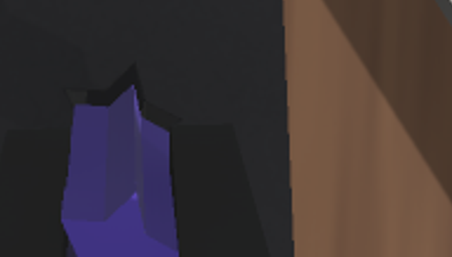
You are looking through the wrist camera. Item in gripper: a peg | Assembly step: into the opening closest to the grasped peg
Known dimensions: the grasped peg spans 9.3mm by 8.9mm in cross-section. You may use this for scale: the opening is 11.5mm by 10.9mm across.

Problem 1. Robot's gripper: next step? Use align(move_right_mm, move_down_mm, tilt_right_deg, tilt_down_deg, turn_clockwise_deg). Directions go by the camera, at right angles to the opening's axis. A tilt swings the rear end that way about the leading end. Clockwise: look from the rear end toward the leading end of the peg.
align(-0.1, 0.2, 0, 0, -2)

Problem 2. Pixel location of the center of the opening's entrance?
[117, 124]

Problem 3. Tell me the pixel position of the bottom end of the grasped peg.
[117, 134]

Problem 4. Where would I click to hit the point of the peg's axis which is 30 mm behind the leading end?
[115, 241]

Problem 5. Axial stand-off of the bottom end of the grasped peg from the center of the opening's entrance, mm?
Hard to tell from nearly end-on: probably 0 to 16 mm. A look from the side would help.

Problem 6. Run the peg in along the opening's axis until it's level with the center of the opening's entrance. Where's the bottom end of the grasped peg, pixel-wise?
[117, 121]
